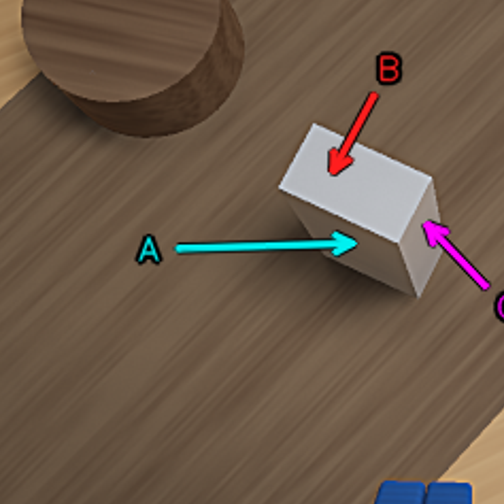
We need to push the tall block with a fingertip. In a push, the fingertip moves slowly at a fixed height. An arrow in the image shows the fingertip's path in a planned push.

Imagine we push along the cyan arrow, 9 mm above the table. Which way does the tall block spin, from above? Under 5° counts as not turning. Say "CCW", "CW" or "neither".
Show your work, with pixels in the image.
The push goes from (178, 248) to (352, 243).
In the image, it goes mostly right.
The center of mass is at (371, 220). Projected to the push's height, it's at (381, 243).
The push's line passes through the center of mass.
Pushing right, through the center of mass, slides it with almost no turn.
Answer: neither
